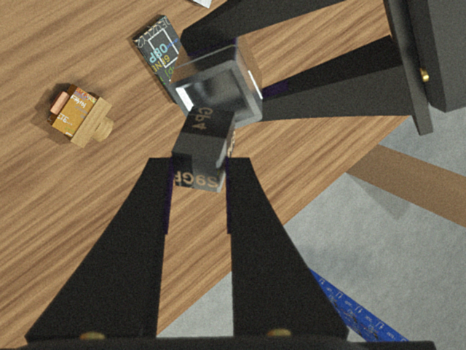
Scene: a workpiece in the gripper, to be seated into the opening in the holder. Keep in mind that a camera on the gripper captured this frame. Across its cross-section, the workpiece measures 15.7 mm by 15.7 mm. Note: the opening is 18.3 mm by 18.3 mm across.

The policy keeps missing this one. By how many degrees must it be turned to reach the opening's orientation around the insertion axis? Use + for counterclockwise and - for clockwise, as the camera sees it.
25°
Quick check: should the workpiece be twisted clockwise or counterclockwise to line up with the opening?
counterclockwise
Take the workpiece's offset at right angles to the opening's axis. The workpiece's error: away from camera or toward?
Away from the camera.
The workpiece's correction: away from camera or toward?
Toward the camera.
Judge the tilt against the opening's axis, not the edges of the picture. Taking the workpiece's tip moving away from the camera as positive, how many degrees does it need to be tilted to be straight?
6°
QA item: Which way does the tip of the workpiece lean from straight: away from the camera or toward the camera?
The tip leans 6° toward the camera.
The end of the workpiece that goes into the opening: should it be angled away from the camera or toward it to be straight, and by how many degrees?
Away from the camera, 6°
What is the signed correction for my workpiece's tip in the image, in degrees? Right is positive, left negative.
-9°
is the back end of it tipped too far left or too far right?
left
